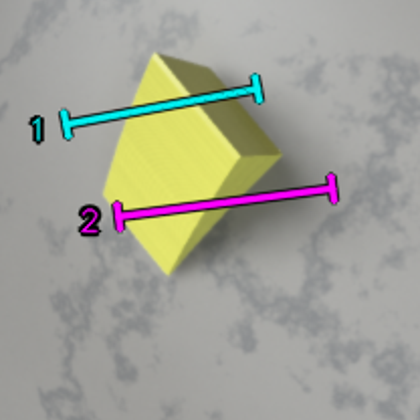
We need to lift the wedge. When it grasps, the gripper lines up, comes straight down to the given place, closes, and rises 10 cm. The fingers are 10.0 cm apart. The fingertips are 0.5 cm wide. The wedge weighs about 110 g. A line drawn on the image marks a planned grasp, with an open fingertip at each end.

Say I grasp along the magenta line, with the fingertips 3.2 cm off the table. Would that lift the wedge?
No
